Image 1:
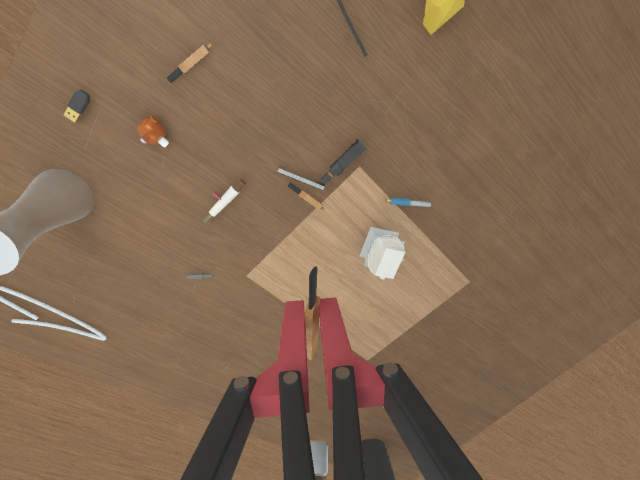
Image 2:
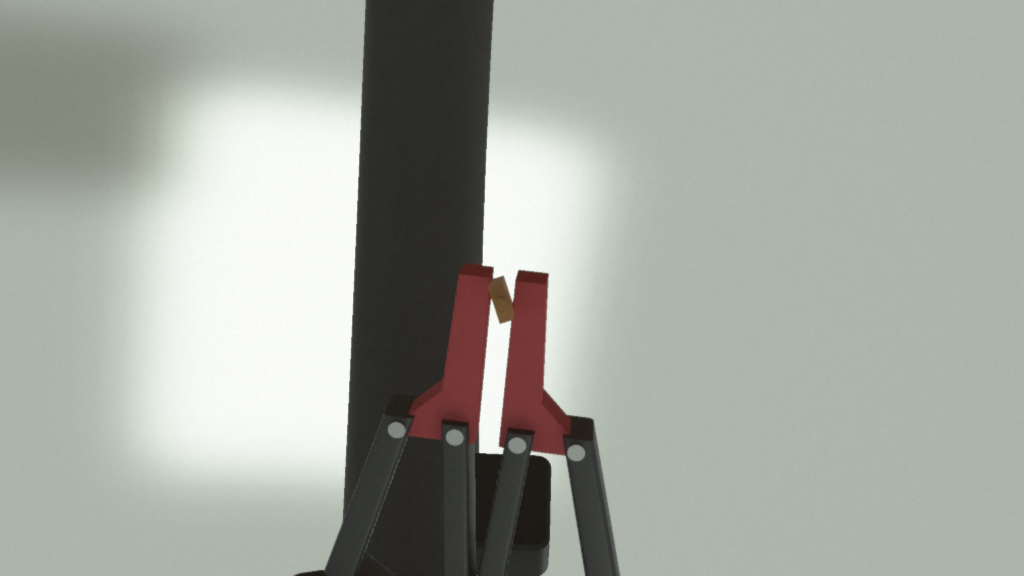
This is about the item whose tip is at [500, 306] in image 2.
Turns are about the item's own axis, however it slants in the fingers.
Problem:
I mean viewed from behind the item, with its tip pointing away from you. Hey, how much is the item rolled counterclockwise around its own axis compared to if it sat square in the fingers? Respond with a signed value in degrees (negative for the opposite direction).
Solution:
-24
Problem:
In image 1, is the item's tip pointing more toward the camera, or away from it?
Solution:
Away
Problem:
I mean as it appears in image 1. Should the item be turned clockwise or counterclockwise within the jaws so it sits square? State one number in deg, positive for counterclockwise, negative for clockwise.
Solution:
24
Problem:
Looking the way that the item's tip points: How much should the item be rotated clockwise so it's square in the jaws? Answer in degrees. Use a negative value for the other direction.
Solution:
-24
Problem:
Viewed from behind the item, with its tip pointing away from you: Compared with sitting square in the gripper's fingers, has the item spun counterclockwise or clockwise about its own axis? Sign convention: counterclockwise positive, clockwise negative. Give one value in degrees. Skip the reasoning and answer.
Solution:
-24
